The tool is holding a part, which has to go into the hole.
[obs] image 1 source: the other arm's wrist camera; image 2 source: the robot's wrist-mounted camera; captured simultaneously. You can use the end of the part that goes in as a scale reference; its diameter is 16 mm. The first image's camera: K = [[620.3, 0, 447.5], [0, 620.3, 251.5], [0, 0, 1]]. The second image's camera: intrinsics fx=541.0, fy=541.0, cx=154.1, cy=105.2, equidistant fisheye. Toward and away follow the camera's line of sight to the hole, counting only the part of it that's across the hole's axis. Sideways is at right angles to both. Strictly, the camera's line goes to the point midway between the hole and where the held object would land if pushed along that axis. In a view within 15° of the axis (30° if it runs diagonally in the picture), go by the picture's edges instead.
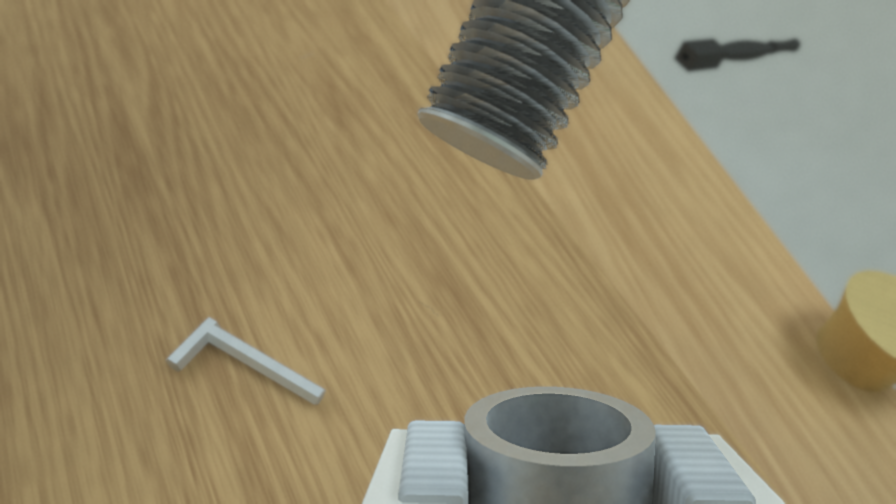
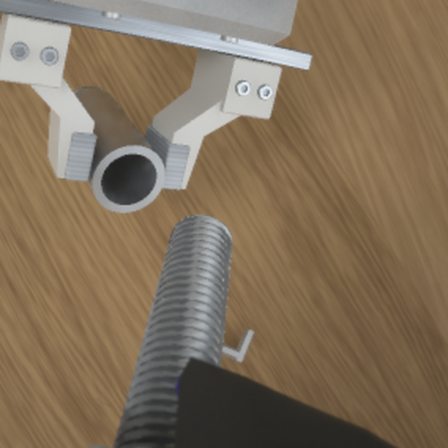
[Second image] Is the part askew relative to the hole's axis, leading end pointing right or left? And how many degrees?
Right, 25°

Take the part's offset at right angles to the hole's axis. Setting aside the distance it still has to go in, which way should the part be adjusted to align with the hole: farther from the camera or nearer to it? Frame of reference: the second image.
Nearer

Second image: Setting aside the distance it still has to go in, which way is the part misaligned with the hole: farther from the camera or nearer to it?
Farther

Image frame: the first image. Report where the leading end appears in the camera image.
[477, 150]

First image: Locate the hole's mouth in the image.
[557, 420]

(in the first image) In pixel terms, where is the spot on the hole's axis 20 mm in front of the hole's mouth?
[560, 255]

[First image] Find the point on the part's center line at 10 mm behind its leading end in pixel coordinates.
[518, 69]

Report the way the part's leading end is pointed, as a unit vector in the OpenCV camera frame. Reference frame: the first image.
[-0.45, 0.89, 0.02]

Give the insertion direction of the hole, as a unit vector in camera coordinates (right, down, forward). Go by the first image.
[0.01, 0.99, 0.15]

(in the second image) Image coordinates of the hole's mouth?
[129, 180]

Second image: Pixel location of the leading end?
[201, 239]

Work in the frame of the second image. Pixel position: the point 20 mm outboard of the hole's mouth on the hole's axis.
[150, 215]

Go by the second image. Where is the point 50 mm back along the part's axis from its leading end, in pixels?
[173, 394]

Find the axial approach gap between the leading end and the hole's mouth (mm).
32.0 mm

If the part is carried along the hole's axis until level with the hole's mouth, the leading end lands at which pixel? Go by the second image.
[159, 180]

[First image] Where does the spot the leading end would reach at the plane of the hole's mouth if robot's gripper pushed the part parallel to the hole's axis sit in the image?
[478, 422]
